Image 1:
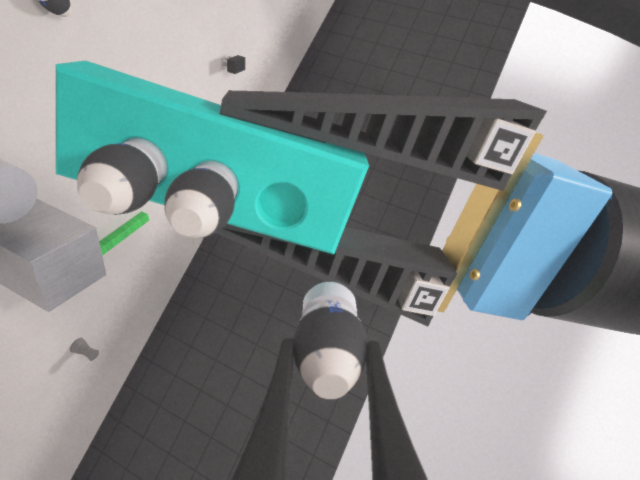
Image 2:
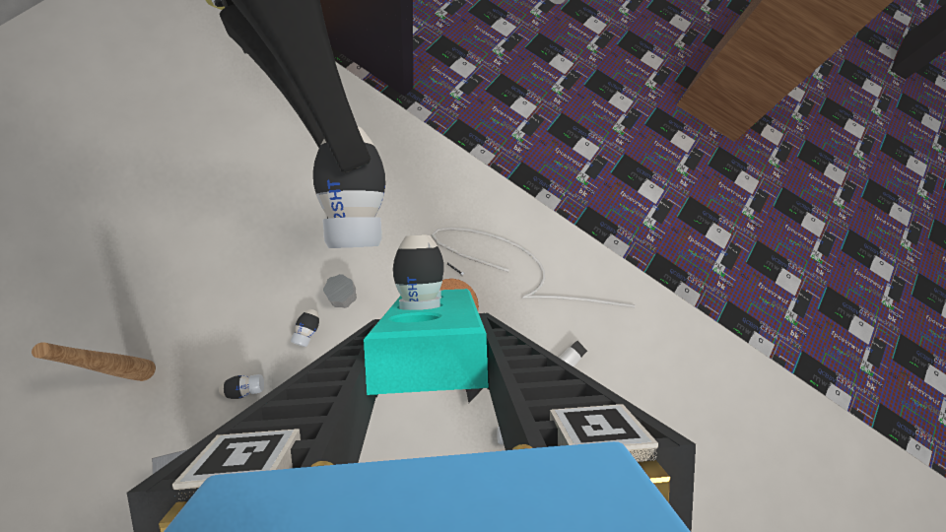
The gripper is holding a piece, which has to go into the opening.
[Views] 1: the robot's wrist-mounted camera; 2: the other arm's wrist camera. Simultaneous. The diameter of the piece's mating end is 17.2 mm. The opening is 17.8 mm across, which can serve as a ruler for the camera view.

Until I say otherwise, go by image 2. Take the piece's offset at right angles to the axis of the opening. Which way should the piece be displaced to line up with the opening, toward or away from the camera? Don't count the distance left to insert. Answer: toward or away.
away
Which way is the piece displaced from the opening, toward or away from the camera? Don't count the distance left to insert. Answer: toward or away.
toward
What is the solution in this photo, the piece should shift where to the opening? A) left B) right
B
